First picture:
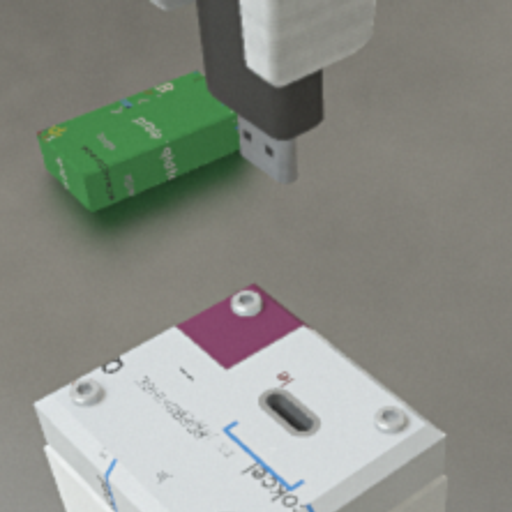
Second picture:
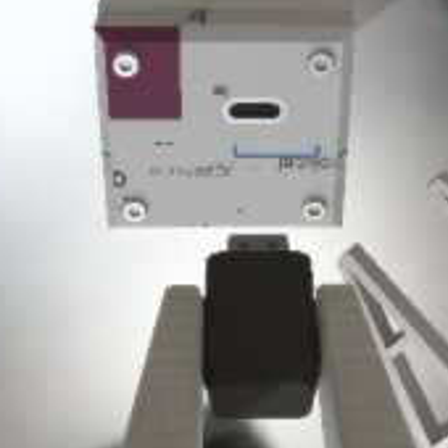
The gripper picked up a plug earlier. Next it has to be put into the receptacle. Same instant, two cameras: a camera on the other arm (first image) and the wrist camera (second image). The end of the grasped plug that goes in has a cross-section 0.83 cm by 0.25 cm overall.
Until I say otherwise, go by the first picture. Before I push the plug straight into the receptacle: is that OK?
Yes. It's lined up and straight, so slide it straight in.
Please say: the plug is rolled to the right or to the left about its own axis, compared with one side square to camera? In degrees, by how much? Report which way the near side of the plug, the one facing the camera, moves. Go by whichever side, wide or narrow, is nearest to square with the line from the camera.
36° right
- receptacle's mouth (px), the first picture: (289, 412)
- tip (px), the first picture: (269, 166)
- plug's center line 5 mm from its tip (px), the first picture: (266, 124)
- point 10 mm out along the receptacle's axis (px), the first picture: (284, 358)
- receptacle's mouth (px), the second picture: (254, 111)
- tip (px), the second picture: (257, 239)
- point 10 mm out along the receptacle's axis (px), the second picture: (255, 139)
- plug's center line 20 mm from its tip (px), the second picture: (260, 333)
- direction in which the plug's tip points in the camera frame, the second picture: [-0.08, -0.61, 0.79]
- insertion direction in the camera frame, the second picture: [-0.08, -0.62, 0.78]
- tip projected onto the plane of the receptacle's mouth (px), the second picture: (255, 111)
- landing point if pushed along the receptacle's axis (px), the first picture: (289, 413)
